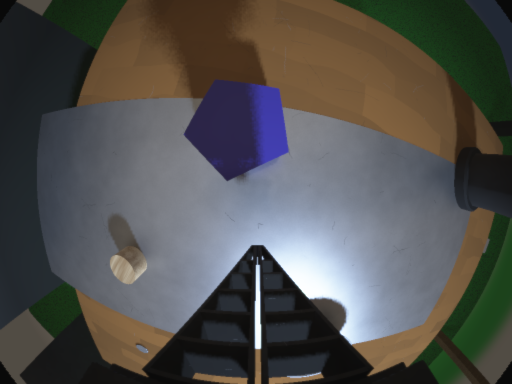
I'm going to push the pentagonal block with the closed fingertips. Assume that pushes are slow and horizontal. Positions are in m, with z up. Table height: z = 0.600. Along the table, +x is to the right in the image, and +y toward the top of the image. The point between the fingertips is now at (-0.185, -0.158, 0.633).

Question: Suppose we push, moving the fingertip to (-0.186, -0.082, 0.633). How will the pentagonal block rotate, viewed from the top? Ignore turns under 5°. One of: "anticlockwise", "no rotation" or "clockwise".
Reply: anticlockwise
